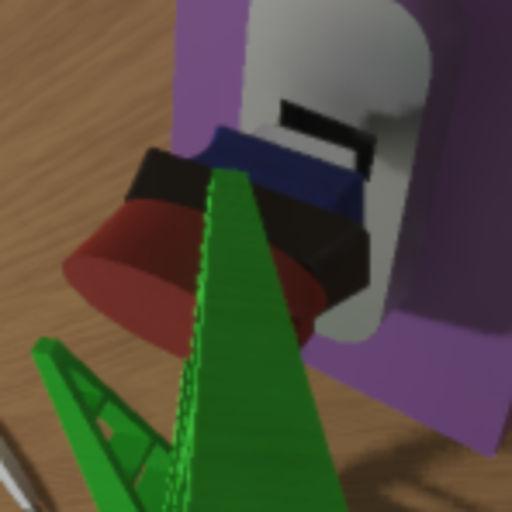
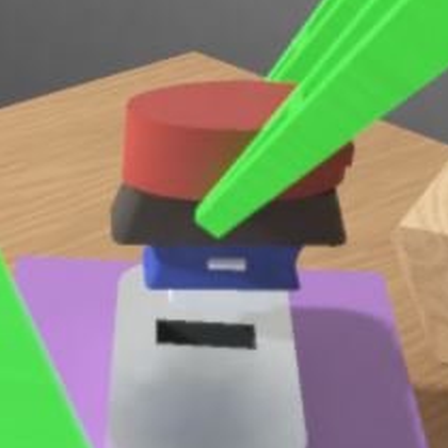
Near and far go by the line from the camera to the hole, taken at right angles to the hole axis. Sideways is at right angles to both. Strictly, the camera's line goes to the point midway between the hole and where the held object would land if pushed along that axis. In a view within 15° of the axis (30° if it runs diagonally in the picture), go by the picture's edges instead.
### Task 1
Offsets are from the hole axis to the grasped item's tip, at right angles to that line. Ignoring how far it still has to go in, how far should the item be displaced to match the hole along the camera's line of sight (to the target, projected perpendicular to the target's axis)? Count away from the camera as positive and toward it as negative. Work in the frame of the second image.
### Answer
-1.5 mm

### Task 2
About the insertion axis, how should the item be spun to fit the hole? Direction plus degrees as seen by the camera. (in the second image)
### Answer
CW 5°

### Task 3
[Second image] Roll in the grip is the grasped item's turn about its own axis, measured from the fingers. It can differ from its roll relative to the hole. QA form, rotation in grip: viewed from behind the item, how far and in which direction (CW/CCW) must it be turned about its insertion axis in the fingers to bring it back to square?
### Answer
10° CW

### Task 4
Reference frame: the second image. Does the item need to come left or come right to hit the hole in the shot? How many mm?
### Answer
Left, 1.2 mm

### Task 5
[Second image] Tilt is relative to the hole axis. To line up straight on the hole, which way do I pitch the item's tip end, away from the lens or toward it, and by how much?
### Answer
Toward the lens, 8°

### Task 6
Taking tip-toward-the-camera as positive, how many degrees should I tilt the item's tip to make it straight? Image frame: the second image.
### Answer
8 degrees

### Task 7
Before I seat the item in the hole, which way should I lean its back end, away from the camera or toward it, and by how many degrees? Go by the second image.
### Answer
Away from the camera, by 8 degrees.
